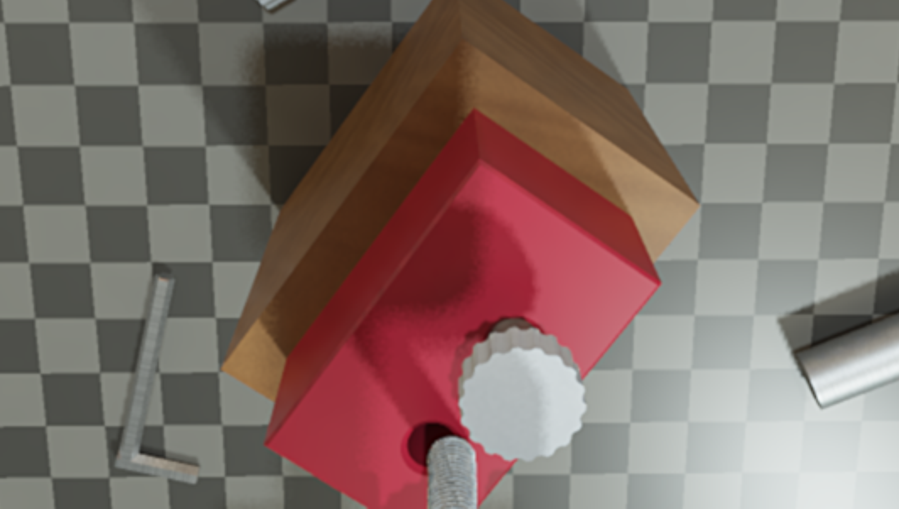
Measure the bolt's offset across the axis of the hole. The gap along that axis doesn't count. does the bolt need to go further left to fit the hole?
yes

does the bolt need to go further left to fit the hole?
yes
